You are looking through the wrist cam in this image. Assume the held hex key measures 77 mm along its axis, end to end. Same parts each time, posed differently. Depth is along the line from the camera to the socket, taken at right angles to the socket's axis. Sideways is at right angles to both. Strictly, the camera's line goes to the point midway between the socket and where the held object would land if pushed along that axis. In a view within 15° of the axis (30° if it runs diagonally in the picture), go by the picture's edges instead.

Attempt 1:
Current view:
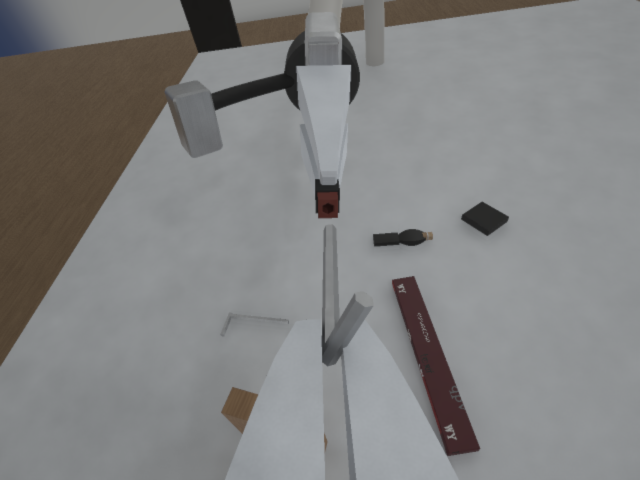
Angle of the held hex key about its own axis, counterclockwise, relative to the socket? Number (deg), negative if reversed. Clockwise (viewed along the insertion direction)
-21.3

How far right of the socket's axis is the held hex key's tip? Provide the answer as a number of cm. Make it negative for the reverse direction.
0.02

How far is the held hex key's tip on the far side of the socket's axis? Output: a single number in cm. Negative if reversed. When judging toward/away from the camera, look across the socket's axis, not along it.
-0.31

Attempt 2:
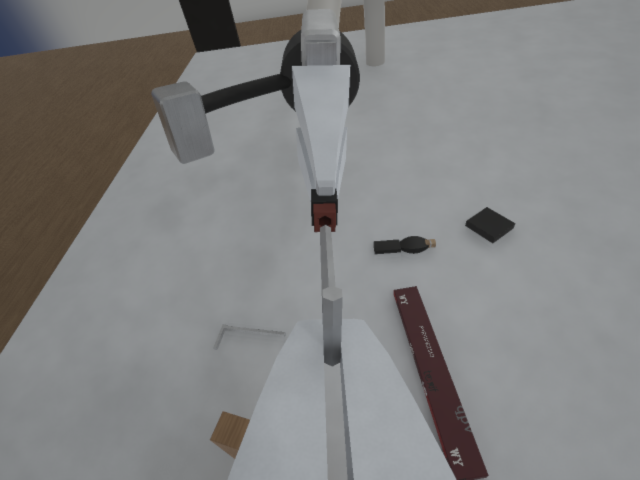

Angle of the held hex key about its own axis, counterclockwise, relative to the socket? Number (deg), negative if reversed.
0.0

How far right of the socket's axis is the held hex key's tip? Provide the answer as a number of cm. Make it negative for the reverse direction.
0.00

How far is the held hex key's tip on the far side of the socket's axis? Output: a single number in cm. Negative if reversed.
0.00

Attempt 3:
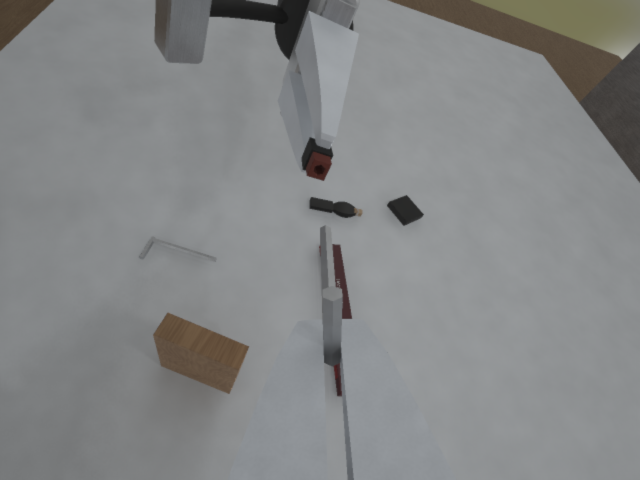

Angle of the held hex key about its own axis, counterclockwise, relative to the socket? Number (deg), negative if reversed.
22.5

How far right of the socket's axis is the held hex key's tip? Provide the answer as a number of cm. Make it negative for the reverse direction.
-0.21

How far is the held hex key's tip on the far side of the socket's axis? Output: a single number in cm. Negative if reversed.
0.36

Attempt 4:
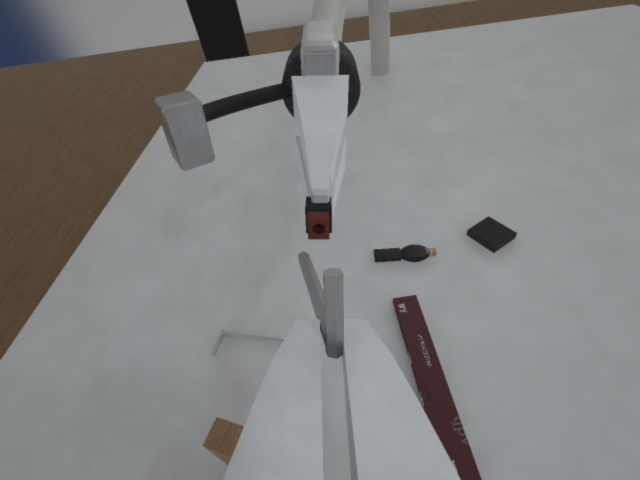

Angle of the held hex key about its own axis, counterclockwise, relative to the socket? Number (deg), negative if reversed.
0.0

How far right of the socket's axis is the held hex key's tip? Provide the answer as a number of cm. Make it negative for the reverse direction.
-0.73

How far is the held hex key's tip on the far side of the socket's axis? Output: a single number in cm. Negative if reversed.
1.13

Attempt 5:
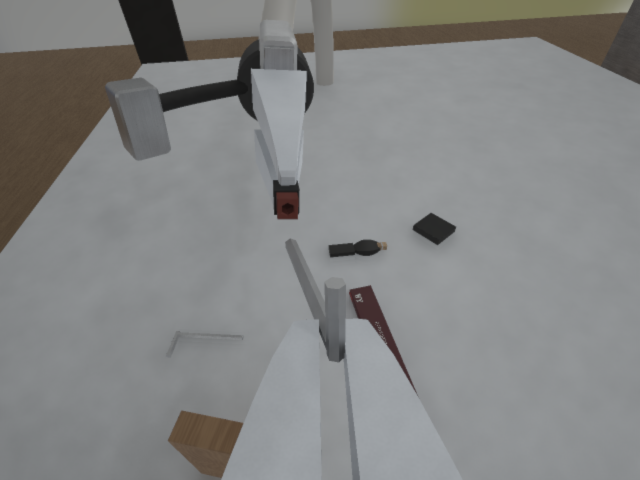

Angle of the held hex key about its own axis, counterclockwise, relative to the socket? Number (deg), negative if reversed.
4.0

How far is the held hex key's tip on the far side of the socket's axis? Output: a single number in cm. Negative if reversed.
0.92

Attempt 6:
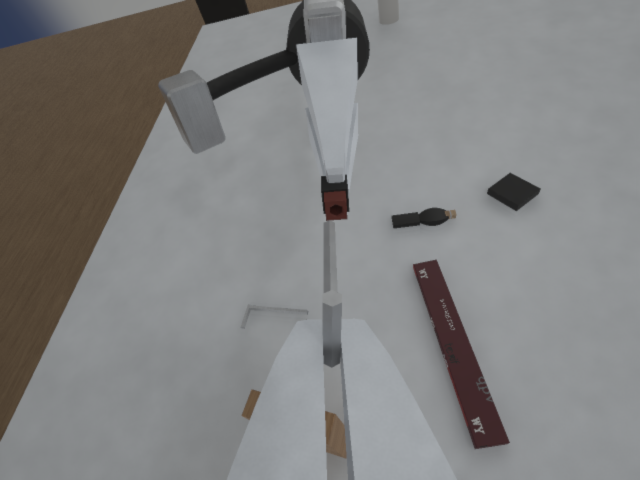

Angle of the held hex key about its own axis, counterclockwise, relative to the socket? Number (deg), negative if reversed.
-4.8

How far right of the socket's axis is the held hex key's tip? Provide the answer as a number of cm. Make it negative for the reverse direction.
-0.37

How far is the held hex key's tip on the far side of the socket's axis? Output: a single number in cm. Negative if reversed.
0.04

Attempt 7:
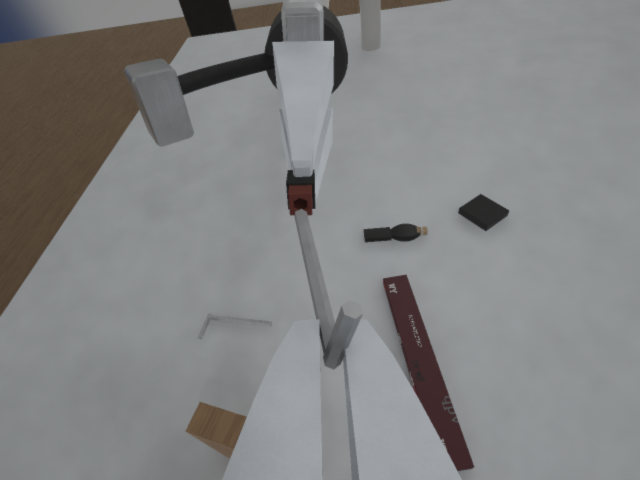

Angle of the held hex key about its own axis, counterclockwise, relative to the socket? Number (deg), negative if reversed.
-10.3

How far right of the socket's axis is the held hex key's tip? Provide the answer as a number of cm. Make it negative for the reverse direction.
0.01

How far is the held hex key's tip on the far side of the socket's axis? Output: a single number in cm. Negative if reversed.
0.14

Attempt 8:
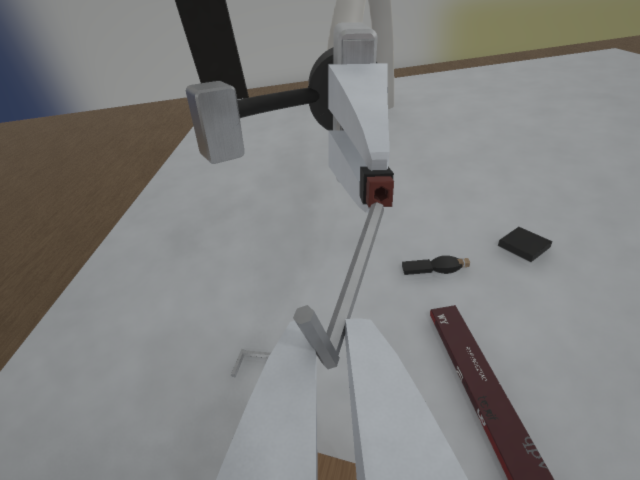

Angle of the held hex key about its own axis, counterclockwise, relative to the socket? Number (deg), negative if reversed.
12.5

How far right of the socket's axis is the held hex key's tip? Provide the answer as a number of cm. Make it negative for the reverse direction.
-0.39

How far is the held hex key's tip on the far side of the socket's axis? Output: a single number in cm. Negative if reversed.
0.32
